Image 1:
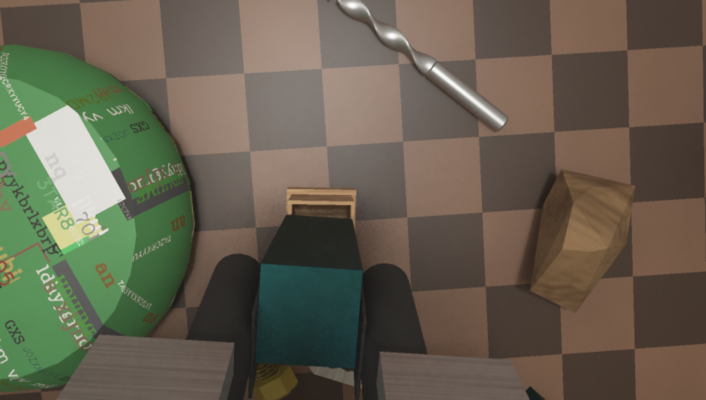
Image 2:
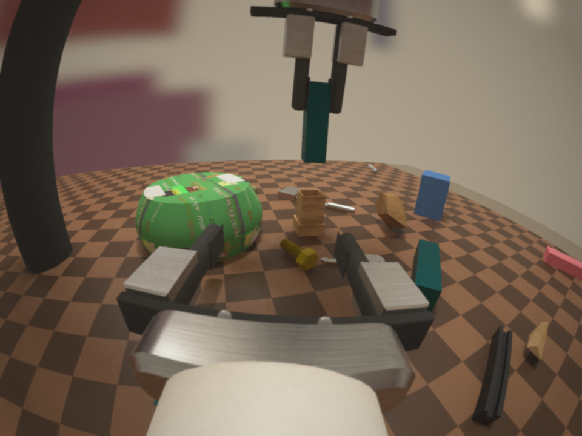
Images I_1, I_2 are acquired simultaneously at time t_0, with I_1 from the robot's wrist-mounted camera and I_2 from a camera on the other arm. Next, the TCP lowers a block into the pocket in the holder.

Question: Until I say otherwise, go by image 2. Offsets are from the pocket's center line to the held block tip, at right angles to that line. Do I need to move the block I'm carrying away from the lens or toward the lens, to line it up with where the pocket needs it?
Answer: I need to move it away from the lens.

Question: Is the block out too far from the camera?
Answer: No

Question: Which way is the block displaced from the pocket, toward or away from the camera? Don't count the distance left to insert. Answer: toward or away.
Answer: toward

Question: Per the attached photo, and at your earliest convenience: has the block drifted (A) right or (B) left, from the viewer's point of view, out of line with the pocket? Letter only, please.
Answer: B

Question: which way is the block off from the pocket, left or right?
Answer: left

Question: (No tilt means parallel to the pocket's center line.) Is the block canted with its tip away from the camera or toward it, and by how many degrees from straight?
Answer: Tip away from the camera, 2°

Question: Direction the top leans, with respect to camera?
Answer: Toward the camera.

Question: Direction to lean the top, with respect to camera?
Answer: Away from the camera.
